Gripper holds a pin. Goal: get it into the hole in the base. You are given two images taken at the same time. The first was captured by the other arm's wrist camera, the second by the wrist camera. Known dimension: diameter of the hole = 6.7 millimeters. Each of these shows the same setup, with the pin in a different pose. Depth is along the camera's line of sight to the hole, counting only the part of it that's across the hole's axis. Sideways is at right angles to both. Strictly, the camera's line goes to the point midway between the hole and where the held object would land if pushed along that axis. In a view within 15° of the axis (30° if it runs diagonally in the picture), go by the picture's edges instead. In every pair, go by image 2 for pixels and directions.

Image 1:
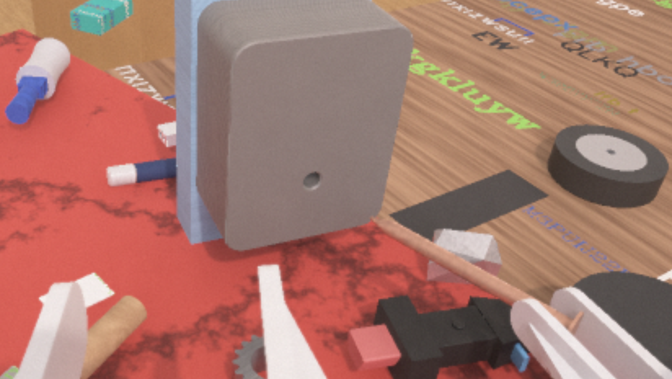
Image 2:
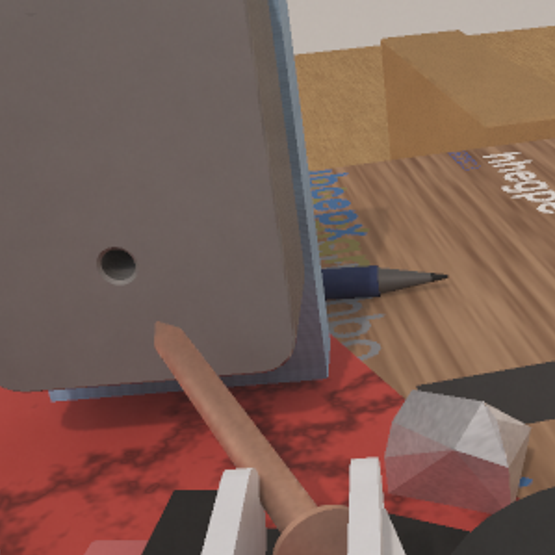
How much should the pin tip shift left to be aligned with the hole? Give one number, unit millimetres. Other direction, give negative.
11
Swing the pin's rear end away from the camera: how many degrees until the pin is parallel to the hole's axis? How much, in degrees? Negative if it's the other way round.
15
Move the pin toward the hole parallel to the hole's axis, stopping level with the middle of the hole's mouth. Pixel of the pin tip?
(179, 272)
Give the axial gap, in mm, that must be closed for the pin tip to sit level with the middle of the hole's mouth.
23 mm

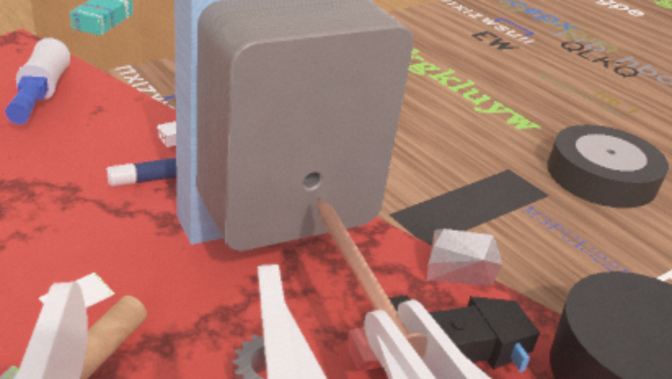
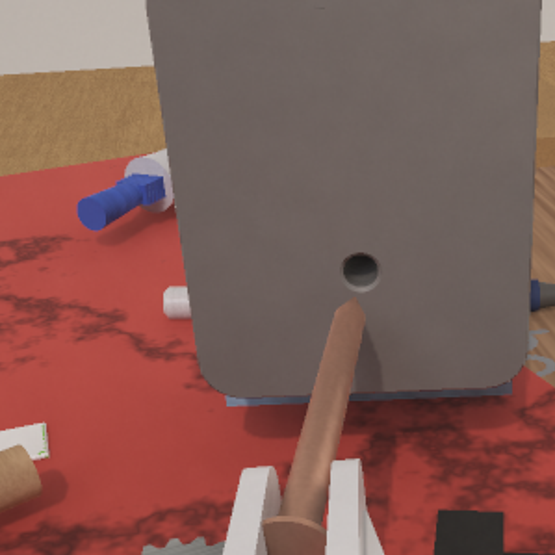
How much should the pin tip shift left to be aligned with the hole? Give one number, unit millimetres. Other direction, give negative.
-1
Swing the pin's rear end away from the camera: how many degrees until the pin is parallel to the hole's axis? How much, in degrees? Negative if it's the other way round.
0
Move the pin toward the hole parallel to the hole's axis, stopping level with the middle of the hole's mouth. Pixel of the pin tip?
(354, 282)
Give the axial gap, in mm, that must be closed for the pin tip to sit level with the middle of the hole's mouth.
8 mm

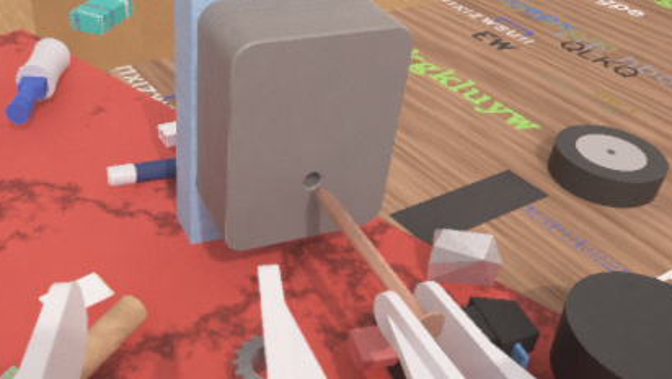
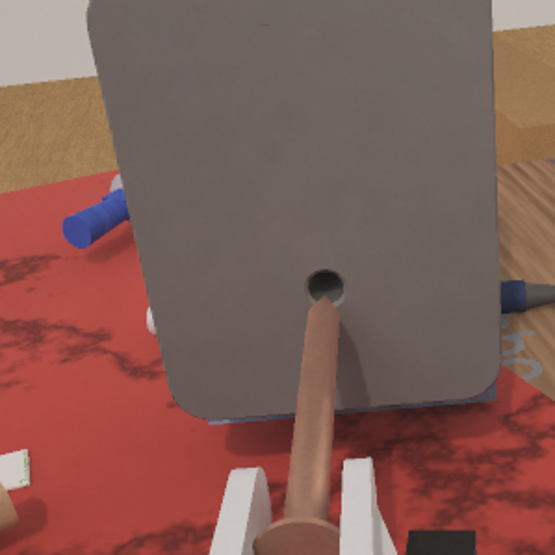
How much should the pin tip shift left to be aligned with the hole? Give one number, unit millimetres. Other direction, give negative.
0
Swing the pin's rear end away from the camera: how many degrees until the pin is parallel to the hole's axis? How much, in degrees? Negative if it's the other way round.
0
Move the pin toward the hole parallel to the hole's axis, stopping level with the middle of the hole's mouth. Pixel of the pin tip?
(325, 289)
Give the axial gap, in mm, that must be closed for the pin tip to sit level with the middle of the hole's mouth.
3 mm

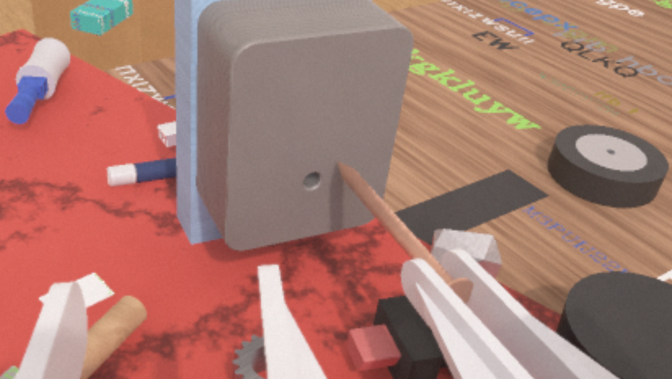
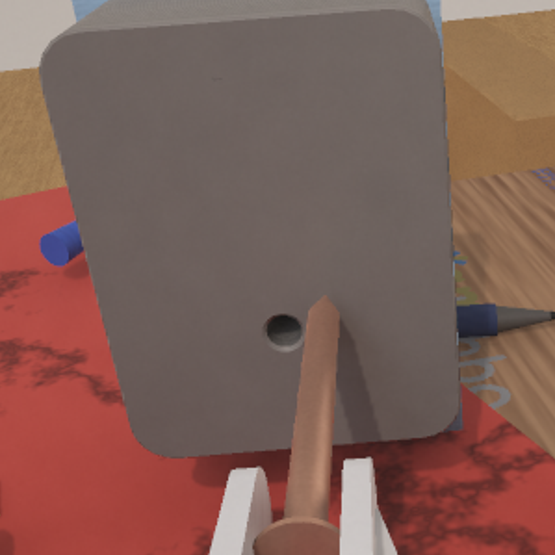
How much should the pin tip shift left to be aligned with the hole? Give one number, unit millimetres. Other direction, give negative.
7
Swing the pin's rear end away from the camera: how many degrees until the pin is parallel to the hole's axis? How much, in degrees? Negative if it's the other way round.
1
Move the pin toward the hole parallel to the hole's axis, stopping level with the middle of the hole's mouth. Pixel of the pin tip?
(325, 293)
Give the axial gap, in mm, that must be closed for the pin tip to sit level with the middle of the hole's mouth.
1 mm

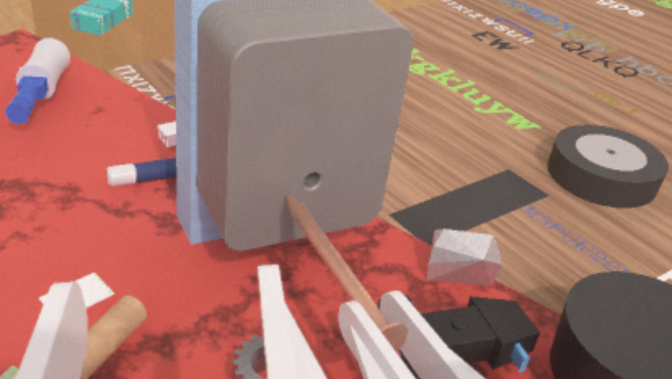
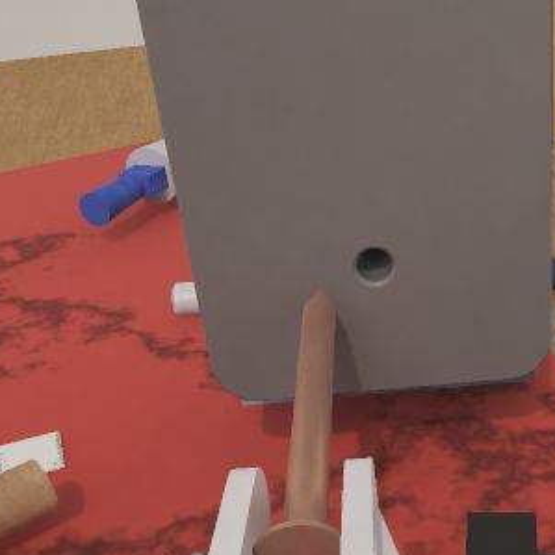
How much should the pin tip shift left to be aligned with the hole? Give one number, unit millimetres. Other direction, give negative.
-10
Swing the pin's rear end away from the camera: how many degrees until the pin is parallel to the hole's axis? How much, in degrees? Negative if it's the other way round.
0
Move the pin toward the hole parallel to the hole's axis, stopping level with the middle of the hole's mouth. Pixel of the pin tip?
(320, 288)
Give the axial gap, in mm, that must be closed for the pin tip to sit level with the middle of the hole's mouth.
1 mm

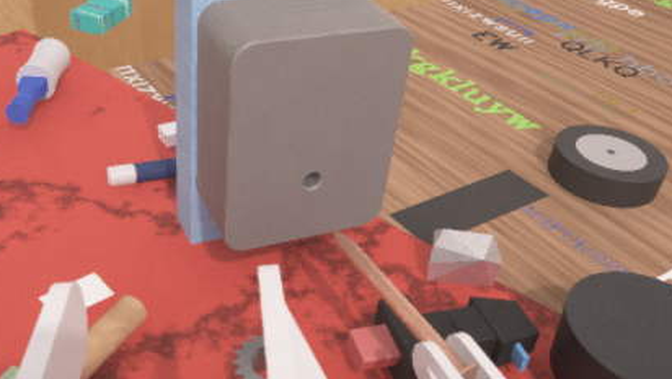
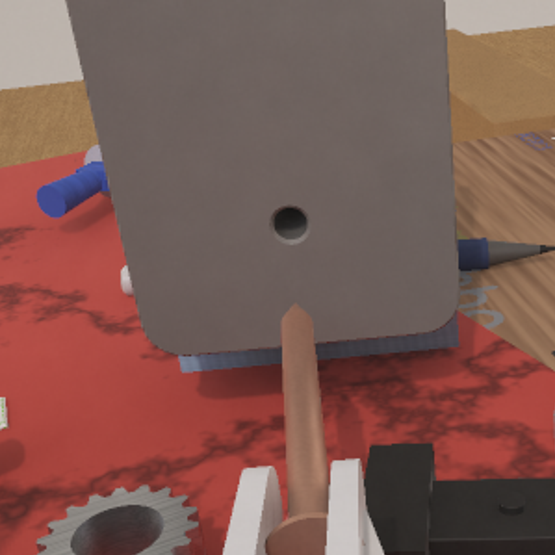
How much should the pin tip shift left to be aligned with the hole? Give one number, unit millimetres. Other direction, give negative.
3
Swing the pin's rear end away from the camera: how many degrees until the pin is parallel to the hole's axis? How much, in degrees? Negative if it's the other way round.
2
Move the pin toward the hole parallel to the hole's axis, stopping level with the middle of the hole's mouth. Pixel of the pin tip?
(299, 267)
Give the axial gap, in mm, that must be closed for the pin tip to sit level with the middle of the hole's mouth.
19 mm
